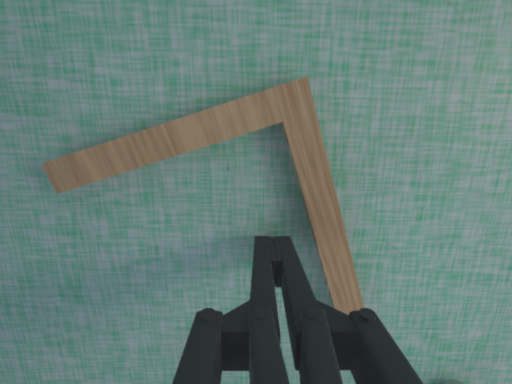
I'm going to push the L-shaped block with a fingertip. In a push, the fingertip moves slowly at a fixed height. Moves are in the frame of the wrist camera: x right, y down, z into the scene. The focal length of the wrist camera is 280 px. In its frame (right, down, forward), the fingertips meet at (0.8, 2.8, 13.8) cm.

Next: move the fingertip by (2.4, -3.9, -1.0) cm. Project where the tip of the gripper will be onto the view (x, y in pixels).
(326, 167)

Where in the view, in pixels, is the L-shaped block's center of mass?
(257, 188)

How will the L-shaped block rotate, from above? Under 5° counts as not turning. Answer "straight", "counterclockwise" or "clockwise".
counterclockwise
